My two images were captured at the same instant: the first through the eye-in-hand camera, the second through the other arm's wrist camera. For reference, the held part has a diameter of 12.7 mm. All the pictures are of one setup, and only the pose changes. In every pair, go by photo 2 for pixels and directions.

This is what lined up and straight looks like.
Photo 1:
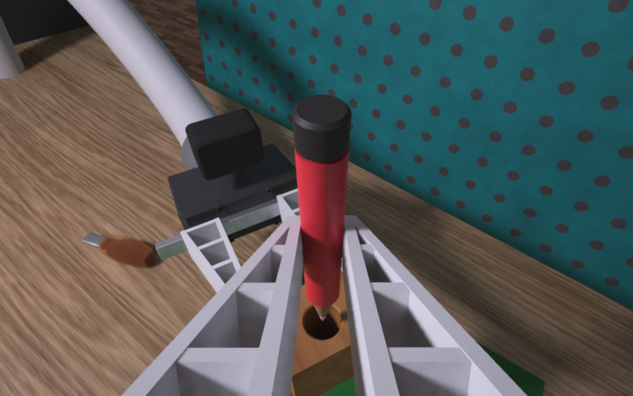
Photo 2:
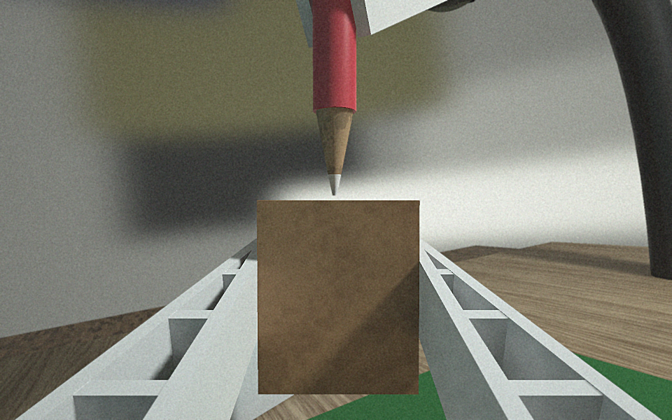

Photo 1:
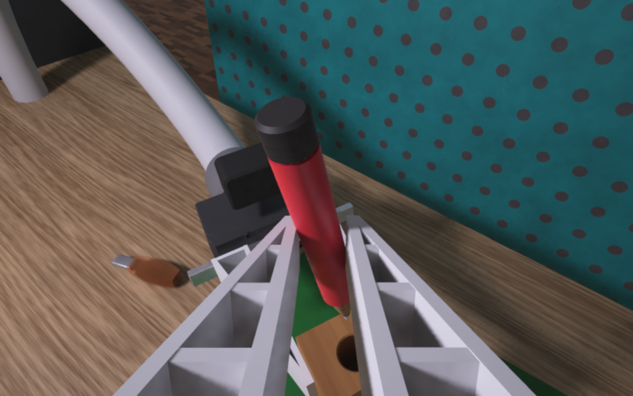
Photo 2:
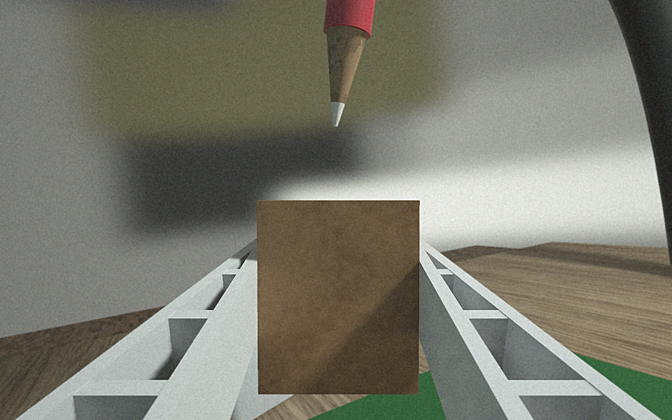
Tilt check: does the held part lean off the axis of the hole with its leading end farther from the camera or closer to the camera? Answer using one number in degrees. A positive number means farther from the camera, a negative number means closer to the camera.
+4

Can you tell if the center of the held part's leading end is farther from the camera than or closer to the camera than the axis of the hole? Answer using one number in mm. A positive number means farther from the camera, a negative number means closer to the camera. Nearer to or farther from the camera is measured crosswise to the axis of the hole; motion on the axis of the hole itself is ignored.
-7.5

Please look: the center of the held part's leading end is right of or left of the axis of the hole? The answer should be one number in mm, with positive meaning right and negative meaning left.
+0.1
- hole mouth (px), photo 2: [334, 200]
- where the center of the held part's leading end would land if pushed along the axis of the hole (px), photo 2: [335, 200]

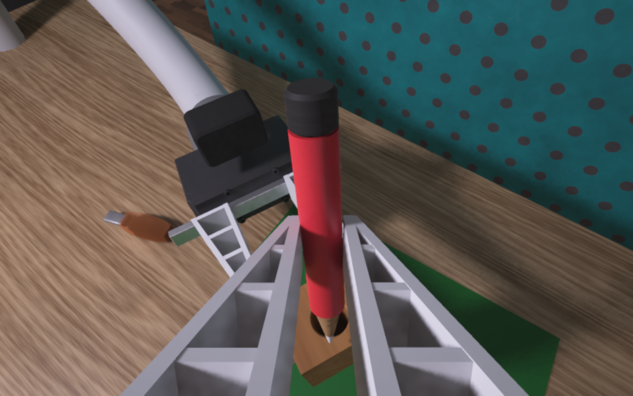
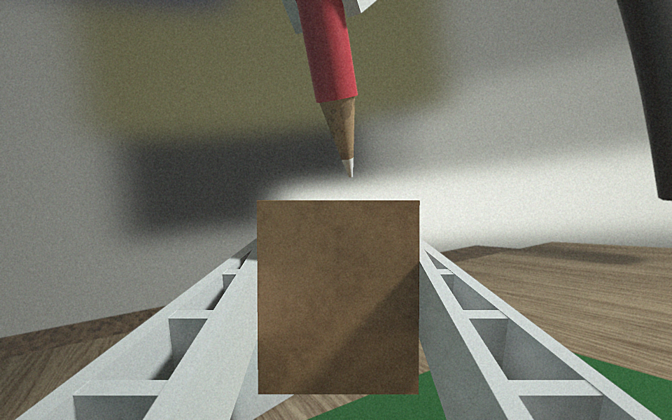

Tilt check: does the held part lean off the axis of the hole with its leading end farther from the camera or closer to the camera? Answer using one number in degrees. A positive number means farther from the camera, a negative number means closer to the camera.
+18

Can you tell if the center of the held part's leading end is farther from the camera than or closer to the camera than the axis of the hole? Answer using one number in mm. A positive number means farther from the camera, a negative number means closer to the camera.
+10.4

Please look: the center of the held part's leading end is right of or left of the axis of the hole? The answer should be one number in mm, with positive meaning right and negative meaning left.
+4.9
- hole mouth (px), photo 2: [334, 200]
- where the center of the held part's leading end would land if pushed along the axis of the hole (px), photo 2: [350, 200]

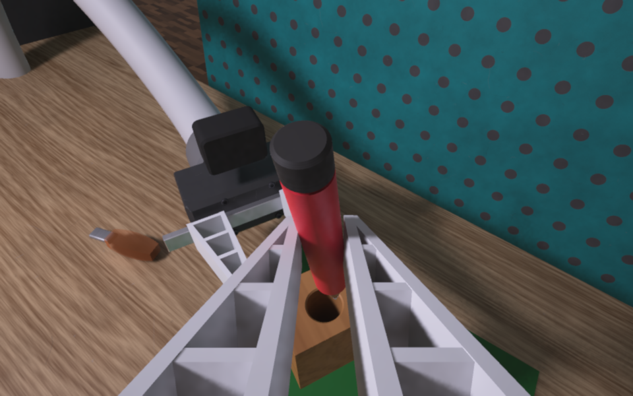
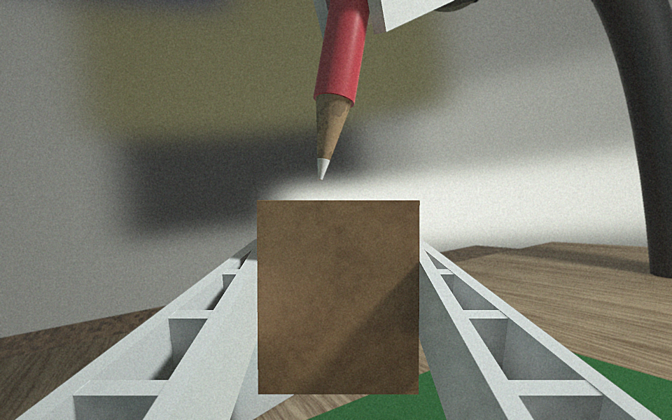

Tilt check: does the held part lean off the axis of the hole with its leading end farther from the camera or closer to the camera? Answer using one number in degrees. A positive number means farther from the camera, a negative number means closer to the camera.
-6

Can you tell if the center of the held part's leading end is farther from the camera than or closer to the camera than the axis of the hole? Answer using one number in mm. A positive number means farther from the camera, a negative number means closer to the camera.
+2.4

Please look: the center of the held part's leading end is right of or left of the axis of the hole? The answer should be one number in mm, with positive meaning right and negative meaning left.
-4.2
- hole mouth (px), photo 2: [334, 200]
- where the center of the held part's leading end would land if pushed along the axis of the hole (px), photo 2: [320, 200]

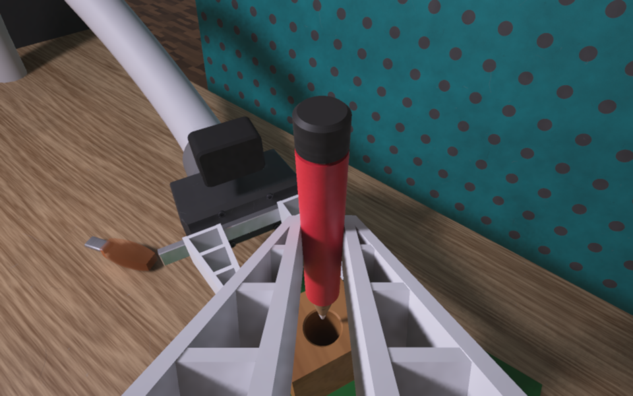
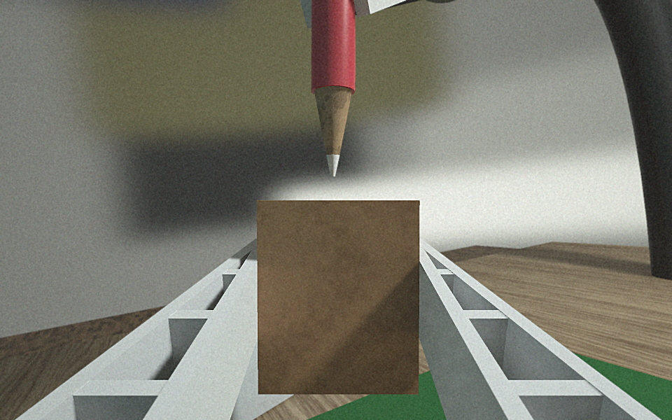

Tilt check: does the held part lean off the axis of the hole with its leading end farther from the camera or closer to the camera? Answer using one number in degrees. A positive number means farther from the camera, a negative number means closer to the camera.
-1

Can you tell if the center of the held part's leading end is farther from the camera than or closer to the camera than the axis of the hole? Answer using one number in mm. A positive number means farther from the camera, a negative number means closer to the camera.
-0.9

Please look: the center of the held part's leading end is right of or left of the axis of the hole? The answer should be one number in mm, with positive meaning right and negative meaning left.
-0.5
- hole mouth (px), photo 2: [334, 200]
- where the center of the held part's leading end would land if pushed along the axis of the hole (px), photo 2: [332, 200]
